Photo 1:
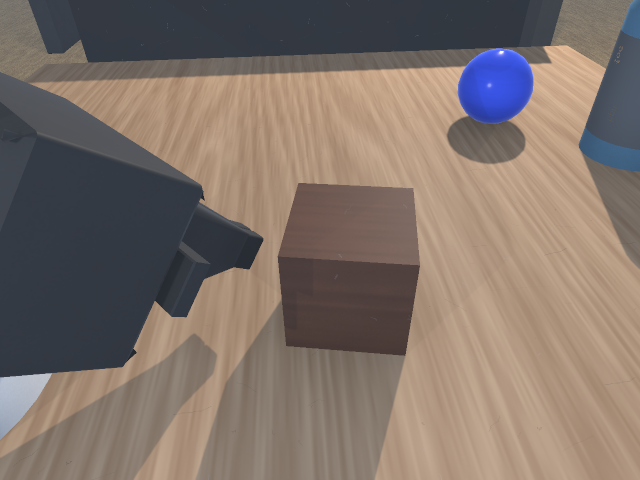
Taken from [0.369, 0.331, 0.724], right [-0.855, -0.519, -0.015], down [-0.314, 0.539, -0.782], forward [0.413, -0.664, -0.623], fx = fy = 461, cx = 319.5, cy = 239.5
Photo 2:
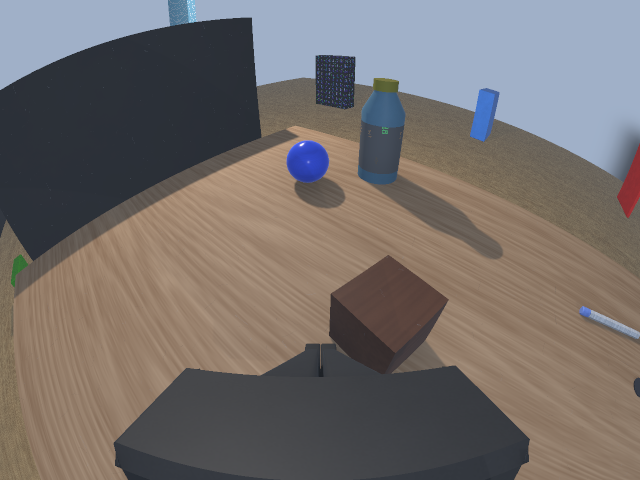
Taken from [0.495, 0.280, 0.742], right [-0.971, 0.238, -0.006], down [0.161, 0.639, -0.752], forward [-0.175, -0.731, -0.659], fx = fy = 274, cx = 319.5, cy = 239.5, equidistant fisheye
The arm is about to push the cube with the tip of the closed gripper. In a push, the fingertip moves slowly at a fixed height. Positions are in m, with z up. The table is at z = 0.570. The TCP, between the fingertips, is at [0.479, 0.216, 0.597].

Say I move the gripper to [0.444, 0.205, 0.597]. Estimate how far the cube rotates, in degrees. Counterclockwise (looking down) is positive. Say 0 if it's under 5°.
0

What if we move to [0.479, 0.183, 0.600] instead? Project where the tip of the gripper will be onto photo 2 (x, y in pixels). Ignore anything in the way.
[308, 307]

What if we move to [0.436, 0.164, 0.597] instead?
[362, 275]

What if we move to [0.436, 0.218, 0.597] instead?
[391, 339]
